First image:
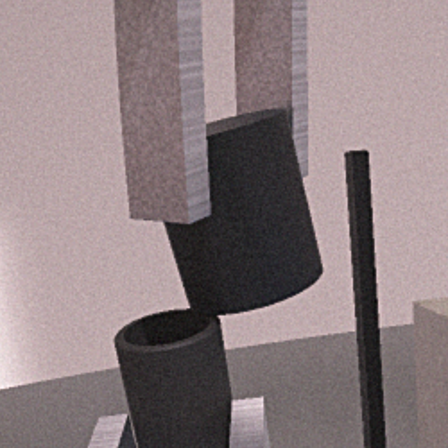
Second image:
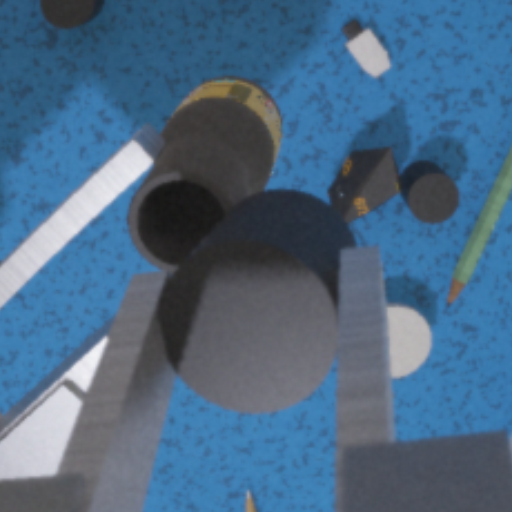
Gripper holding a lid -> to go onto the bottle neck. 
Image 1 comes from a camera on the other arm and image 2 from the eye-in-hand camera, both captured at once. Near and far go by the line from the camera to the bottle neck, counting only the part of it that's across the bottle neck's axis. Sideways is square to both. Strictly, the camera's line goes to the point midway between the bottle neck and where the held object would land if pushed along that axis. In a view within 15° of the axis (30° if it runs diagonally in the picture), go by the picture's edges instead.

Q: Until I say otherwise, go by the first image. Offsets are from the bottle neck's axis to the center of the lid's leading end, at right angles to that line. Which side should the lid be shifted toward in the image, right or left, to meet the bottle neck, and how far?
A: Left, 15.6 mm

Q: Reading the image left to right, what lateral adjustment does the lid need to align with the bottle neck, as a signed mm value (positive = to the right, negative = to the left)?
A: -15.6 mm

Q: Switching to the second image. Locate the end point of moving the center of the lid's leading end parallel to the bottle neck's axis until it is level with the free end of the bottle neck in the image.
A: [285, 256]

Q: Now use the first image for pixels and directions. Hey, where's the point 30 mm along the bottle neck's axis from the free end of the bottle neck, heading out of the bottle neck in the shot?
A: [137, 142]

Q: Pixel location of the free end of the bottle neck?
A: [166, 327]

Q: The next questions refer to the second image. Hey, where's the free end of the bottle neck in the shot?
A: [181, 224]

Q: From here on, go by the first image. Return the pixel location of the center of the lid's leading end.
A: [256, 286]

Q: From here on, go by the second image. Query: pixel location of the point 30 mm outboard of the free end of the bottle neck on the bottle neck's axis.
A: [139, 312]

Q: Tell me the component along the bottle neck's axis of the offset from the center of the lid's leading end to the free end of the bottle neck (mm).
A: 2.1

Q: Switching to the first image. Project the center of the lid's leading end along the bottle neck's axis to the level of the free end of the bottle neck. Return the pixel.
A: [257, 298]

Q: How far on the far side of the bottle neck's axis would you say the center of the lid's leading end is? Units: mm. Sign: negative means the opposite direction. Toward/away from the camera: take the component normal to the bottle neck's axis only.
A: 7.3

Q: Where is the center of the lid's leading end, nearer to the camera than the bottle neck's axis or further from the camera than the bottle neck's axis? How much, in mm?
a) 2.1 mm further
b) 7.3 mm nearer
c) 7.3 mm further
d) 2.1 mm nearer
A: c

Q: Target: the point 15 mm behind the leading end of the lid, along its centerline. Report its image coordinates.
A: [233, 203]

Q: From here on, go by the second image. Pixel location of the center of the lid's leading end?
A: [284, 262]

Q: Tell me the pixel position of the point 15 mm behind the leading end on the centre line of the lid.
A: [266, 295]

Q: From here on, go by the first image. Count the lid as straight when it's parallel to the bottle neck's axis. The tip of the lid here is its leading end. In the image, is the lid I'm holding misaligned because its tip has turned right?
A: Yes
